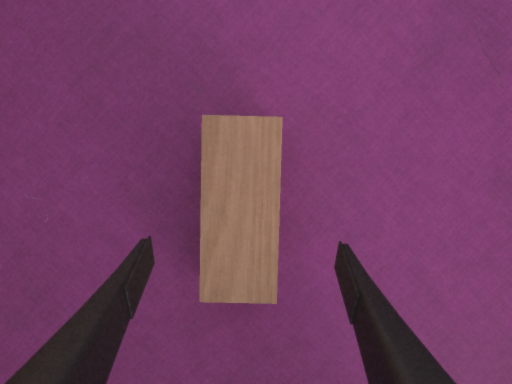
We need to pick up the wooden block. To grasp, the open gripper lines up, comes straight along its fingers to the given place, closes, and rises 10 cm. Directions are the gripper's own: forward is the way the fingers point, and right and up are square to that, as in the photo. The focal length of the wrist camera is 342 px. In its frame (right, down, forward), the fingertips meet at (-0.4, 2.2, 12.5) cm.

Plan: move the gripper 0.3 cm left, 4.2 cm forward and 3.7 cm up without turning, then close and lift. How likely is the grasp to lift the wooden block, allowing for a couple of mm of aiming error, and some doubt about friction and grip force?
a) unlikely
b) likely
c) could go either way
c

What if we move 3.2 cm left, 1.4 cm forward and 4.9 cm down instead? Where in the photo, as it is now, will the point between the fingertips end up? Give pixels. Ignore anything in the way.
(175, 311)

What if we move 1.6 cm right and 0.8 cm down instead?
(288, 269)
